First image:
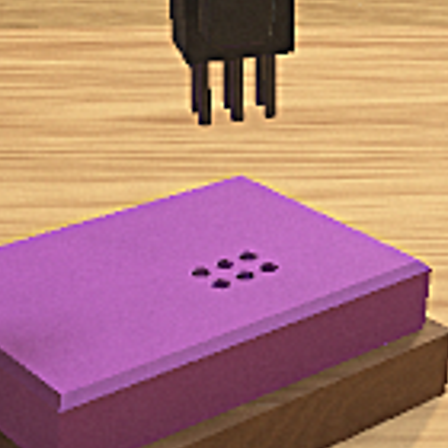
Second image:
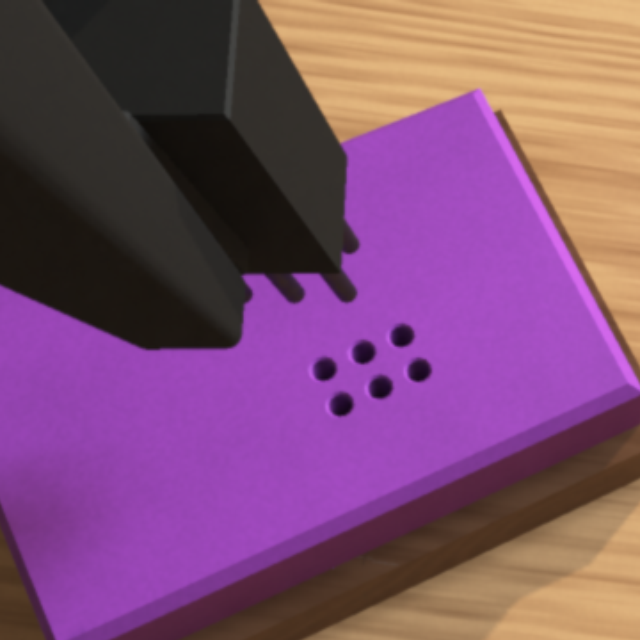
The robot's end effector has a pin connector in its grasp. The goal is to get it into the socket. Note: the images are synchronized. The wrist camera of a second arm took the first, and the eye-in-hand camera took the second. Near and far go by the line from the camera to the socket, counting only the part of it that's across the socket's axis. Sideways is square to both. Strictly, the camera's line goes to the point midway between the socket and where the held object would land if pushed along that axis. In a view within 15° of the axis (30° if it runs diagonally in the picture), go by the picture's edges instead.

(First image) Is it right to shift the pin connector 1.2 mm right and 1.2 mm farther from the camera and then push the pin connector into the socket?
Not yet. Swing the pin connector's tail end 4 degrees right and 4 degrees farther from the camera, pivoting on its tip. Turn it 27 degrees counterclockwise, as seen from its tail end. Then make that move, and guide it straight in.
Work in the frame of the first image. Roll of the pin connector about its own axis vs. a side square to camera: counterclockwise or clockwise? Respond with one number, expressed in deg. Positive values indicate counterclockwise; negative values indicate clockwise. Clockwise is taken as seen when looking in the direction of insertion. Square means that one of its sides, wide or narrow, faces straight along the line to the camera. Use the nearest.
13
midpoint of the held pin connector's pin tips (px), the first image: (233, 113)
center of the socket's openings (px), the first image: (234, 269)
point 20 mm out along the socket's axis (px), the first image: (239, 155)
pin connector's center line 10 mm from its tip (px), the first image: (232, 51)
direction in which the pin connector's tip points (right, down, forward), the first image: [0.05, 0.86, 0.50]
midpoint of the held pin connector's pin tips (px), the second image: (296, 269)
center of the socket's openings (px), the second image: (370, 370)
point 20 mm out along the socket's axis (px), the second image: (330, 295)
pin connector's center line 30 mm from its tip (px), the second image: (147, 86)
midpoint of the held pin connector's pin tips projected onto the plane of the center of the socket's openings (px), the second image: (357, 376)
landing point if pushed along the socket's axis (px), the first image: (226, 272)
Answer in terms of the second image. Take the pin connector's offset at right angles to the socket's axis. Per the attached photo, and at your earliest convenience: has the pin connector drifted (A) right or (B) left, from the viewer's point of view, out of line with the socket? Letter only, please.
B
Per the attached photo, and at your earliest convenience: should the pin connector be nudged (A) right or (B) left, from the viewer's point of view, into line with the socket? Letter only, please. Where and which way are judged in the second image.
A
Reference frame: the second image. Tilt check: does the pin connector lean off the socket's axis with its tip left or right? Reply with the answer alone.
right
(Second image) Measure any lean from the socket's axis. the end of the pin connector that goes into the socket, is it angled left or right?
right
